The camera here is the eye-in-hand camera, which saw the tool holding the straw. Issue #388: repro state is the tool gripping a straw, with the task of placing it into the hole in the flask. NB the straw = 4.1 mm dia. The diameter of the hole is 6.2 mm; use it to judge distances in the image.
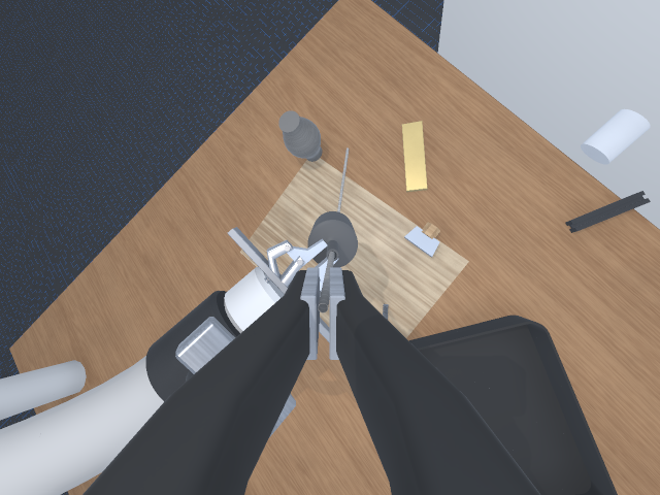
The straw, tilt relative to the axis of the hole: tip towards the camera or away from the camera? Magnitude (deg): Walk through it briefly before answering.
If it were straight, the straw would be seen about 15° from end-on
It's seen about 12° from end-on
Its rear end leans 15 - 12 = 3° towards the camera, so its tip points away from the camera
Answer: Away, 3 deg

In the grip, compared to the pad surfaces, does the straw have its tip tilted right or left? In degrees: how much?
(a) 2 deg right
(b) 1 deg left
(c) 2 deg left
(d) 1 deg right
a

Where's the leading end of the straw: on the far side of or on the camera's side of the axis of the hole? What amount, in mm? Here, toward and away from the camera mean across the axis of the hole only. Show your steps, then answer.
Tip at [331, 254], hole at [332, 255]
Gap along the axis ≈ 2.6 mm
Pushed straight in, it lands at [331, 253]
Its miss has a component of 2.0 px towards the camera
Scale that way ≈ 1.3 px/mm
Offset = 2.0 / 1.3 = 1.5 mm
Answer: Camera's side, 1.5 mm

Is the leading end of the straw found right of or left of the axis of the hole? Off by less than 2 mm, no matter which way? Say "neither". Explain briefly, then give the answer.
Tip at [331, 254], hole at [332, 255]
Gap along the axis ≈ 2.6 mm
Pushed straight in, it lands at [331, 253]
Its miss has a component of 0.7 px left
Scale that way ≈ 1.35 px/mm
Offset = 0.7 / 1.35 = 0.5 mm
Answer: neither

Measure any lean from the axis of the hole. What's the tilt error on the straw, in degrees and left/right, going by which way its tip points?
2° right

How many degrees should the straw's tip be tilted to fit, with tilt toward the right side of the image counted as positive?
-2°

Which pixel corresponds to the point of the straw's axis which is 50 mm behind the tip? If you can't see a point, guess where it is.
[328, 273]

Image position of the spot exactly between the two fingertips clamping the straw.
[324, 293]

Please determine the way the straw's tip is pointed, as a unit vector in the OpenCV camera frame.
[0.04, -0.19, 0.98]

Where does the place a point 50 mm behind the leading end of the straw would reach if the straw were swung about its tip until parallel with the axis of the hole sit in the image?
[331, 277]

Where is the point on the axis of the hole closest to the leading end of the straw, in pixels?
[332, 256]
